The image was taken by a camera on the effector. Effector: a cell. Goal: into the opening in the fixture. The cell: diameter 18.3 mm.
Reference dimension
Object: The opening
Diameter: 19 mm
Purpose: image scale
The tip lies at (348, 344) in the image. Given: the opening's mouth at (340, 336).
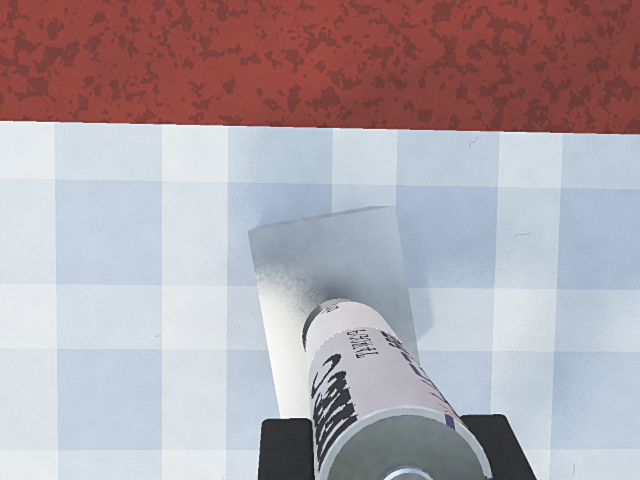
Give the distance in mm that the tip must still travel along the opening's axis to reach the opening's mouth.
Hard to tell from nearly end-on: probably 9 to 25 mm. A side view would settle it.
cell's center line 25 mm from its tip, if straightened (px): (361, 379)
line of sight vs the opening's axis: 13°
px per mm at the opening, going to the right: 4.0
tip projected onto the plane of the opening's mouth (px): (340, 323)

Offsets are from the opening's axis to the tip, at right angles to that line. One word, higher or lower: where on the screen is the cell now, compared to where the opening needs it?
higher

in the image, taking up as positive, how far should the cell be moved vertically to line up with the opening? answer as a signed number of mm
-3.2 mm
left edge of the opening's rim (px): (302, 336)
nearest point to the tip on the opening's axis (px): (348, 358)
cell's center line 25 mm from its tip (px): (361, 379)
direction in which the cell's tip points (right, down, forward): [-0.04, -0.06, 1.00]
